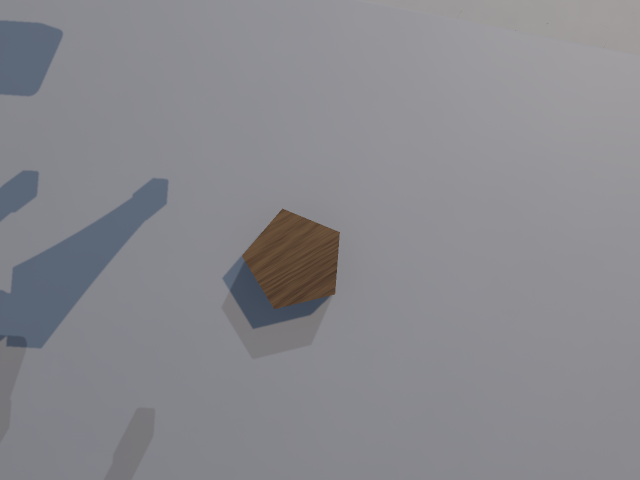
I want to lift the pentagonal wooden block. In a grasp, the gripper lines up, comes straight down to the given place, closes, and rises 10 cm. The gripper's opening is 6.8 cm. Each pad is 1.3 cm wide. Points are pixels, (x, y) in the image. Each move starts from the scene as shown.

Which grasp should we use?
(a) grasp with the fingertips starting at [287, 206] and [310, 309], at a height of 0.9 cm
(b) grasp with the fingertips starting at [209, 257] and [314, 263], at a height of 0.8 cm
(a)

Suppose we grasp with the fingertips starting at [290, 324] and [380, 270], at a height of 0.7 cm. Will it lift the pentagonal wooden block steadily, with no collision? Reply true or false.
false

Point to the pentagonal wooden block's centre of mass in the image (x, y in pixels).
[295, 260]

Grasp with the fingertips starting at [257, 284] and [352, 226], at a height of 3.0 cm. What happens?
The fingers miss it, and close on air.

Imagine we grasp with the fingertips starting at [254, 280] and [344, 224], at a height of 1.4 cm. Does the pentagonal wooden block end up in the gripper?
Yes.

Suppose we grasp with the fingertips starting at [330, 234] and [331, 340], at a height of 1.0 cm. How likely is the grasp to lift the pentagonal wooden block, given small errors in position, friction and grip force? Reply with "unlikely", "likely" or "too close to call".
unlikely
